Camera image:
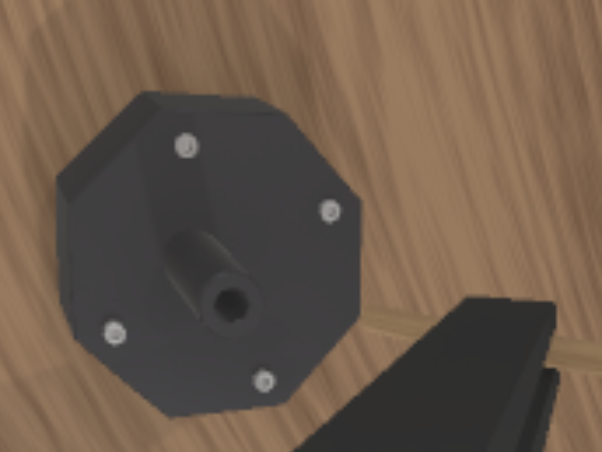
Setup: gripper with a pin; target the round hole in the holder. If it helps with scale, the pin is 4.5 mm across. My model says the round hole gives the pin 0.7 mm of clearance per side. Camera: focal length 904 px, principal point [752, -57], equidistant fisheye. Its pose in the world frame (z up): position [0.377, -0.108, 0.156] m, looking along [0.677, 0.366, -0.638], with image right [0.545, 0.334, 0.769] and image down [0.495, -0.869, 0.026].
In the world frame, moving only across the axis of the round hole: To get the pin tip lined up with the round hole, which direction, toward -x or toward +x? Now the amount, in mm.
-x, 15.8 mm
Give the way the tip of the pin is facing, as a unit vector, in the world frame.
[-0.20, -0.26, -0.94]
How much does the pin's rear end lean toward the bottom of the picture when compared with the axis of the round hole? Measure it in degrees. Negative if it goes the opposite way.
-7
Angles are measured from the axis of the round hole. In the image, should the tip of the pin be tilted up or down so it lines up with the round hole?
up
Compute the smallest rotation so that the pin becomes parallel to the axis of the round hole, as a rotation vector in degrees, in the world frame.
[15, -12, 0]
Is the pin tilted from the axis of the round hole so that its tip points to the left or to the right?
Left
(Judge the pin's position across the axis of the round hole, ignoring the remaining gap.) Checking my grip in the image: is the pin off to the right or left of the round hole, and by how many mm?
Right, 18.2 mm
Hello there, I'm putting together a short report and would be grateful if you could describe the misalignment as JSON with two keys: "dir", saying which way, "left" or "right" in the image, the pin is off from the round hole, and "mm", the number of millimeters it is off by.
{"dir": "right", "mm": 18.2}
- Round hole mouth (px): [232, 305]
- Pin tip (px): [369, 317]
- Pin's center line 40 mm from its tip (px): [578, 355]
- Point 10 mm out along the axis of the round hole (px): [252, 328]
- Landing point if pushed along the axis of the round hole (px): [328, 285]
